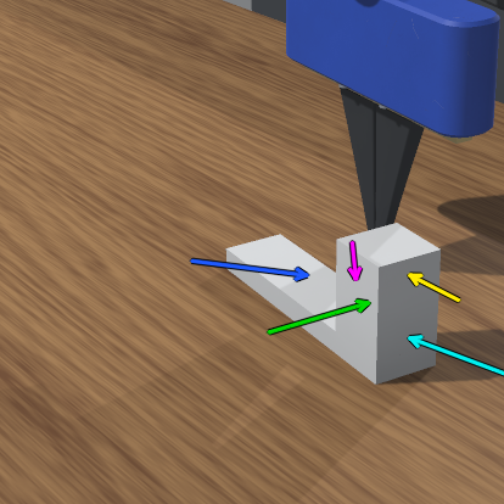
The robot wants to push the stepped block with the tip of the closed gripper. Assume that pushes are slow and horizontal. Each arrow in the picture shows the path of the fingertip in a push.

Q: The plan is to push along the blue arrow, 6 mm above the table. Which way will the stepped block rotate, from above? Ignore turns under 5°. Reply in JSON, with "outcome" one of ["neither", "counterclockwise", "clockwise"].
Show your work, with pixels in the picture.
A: The push goes from (192, 260) to (306, 275).
In the picture, it goes mostly right.
The center of mass is at (353, 297). Projected to the push's height, it's at (353, 324).
The push's line passes above the center of mass.
Pushing right, above the center of mass, turns it clockwise.
Answer: {"outcome": "clockwise"}
